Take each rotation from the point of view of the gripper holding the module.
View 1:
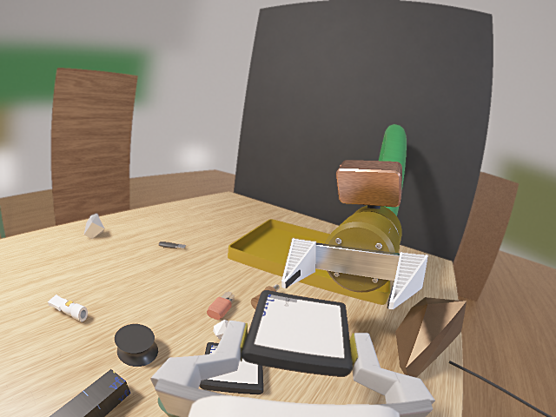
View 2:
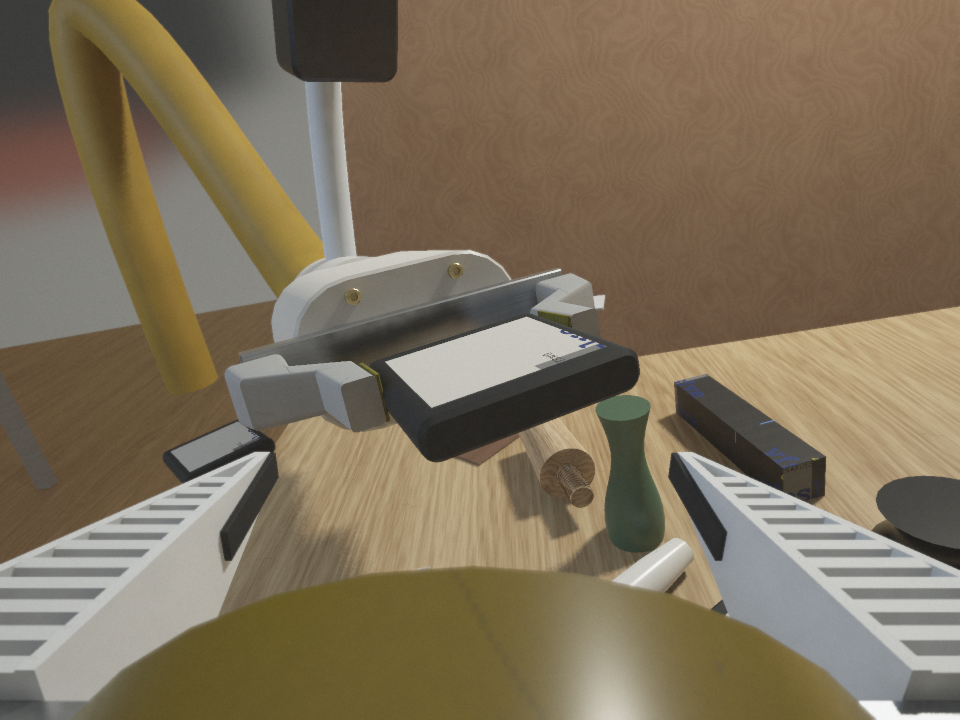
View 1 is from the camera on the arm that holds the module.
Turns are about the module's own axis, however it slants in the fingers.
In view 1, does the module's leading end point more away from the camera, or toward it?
away
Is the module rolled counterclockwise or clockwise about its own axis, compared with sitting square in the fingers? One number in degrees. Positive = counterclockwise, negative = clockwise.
-2
